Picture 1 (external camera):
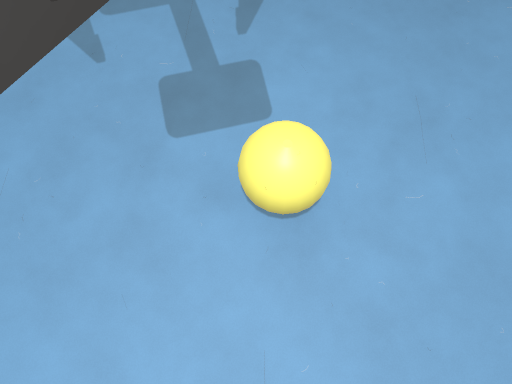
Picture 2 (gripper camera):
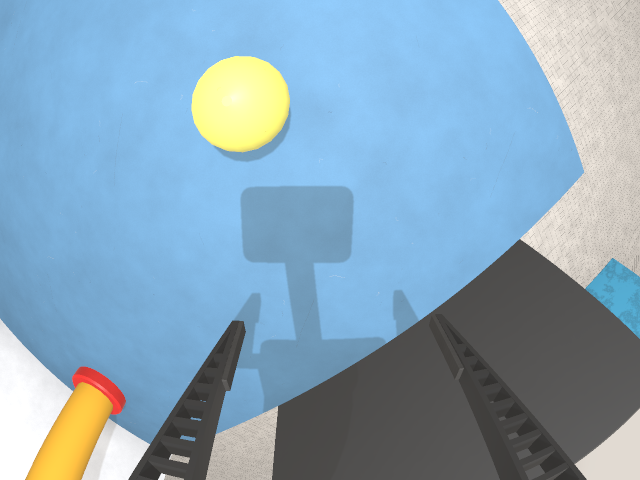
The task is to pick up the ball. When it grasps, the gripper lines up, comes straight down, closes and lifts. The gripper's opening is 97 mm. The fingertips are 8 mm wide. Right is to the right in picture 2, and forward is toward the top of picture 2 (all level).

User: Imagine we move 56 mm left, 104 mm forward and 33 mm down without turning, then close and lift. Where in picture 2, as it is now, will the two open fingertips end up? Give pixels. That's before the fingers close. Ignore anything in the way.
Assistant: (145, 122) and (323, 105)

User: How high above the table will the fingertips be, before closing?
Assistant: 55 mm

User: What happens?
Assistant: It slips out as the fingers close.

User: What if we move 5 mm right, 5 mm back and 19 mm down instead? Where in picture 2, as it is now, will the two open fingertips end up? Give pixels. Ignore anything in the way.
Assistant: (261, 312) and (425, 306)

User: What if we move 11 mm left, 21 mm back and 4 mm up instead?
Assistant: (230, 358) and (406, 355)
